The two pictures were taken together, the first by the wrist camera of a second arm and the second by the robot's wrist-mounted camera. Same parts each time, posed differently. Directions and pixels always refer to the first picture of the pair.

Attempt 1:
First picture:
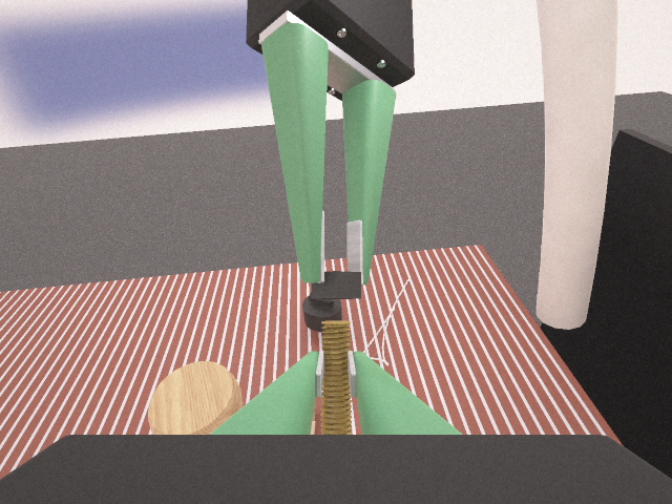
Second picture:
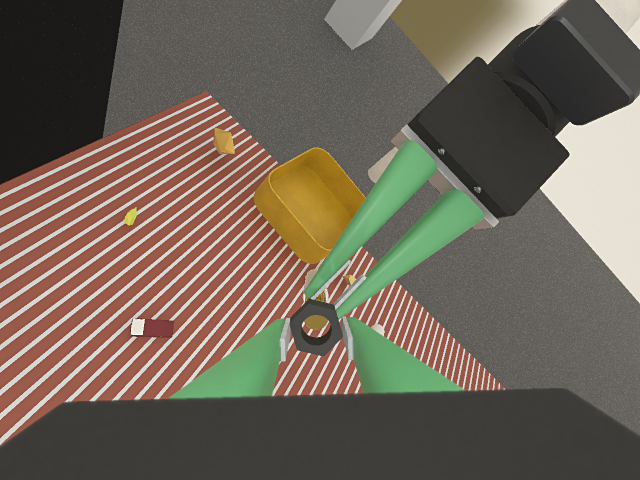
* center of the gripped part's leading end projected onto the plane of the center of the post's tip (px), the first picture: [336, 321]

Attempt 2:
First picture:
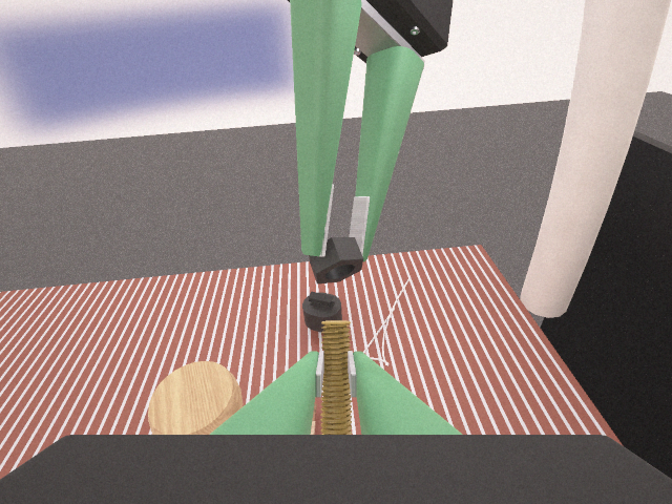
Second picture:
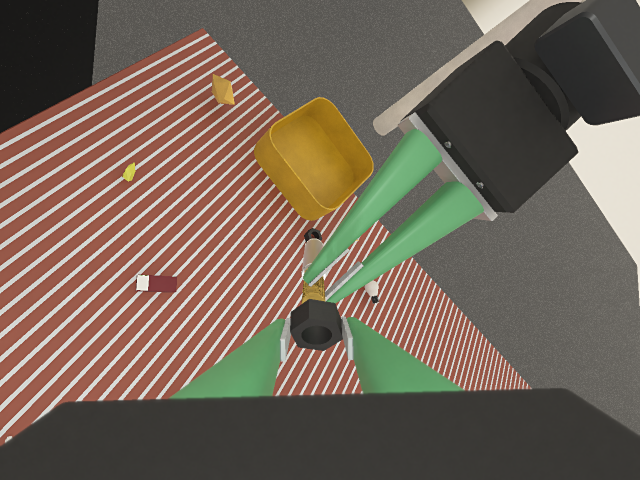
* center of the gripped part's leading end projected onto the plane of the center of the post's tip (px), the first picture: [340, 321]

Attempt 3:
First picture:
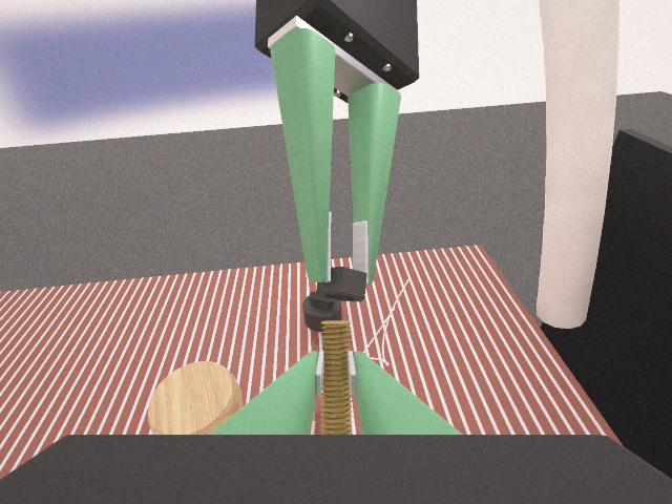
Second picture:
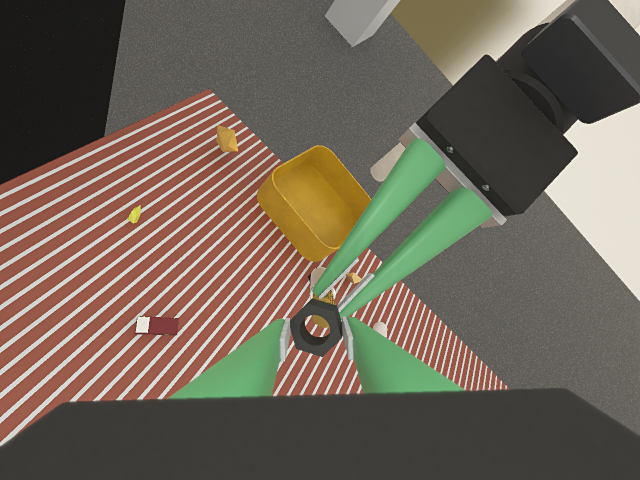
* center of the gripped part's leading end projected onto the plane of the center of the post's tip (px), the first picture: [339, 321]
